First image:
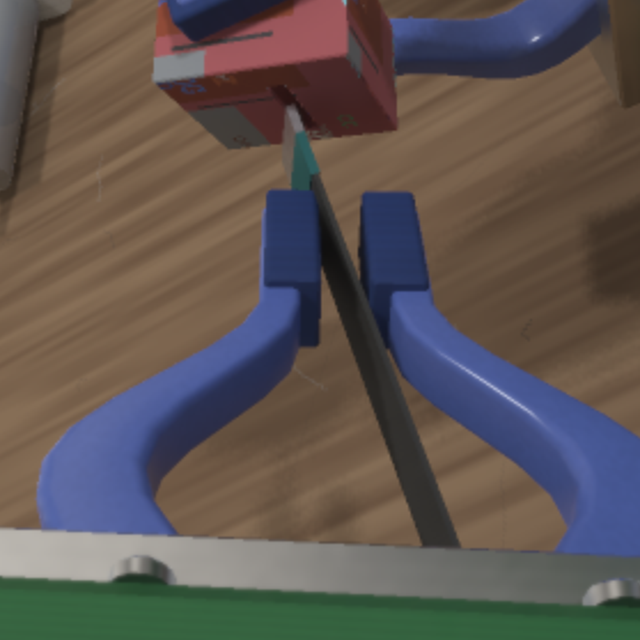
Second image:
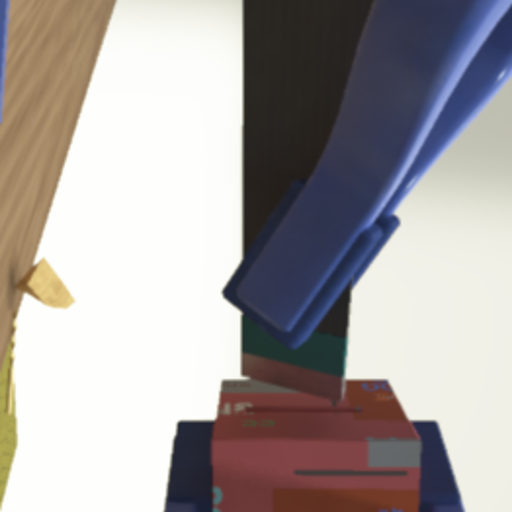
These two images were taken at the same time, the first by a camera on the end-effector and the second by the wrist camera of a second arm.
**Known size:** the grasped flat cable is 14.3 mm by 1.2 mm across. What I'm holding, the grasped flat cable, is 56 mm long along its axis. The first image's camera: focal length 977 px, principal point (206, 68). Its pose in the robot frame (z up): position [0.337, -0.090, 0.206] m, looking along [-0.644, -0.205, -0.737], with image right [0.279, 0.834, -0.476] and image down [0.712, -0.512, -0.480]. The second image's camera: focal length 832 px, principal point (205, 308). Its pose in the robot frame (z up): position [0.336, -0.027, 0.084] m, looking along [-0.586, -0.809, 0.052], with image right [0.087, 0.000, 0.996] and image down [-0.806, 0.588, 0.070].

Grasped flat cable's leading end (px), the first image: (287, 133)
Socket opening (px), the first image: (294, 109)
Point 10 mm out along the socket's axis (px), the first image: (294, 181)
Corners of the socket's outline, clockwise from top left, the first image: (268, 87), (283, 85), (319, 129), (305, 130)
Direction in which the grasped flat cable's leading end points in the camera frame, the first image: [-0.26, -0.80, 0.54]
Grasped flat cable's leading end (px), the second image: (291, 386)
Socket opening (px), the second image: (303, 409)
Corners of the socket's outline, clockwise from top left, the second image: (246, 407), (359, 407), (361, 412), (246, 411)
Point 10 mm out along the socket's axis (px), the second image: (303, 336)
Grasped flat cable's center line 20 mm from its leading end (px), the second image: (296, 255)
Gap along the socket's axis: 2.7 mm
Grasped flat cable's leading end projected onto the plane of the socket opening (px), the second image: (291, 405)
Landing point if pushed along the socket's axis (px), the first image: (287, 114)

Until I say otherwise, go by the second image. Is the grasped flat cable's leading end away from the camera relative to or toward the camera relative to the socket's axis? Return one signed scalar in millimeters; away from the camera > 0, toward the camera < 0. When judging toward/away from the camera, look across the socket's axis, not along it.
1.4

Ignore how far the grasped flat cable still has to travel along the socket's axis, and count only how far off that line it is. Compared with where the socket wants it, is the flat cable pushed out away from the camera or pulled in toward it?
Pushed out

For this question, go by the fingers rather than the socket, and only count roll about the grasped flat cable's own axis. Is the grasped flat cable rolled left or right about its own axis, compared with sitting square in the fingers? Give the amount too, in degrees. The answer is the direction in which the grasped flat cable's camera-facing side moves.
2.1° left

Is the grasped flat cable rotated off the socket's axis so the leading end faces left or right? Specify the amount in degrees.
1.9° left

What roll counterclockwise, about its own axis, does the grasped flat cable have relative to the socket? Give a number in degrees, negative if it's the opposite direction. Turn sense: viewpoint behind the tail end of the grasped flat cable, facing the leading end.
-22.6

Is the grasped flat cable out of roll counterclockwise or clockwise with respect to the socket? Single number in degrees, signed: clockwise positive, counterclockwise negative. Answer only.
22.6

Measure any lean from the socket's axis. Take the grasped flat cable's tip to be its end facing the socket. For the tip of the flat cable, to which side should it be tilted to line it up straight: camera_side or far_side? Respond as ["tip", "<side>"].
["tip", "camera_side"]

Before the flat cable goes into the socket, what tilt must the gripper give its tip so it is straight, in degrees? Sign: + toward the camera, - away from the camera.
+19.6°
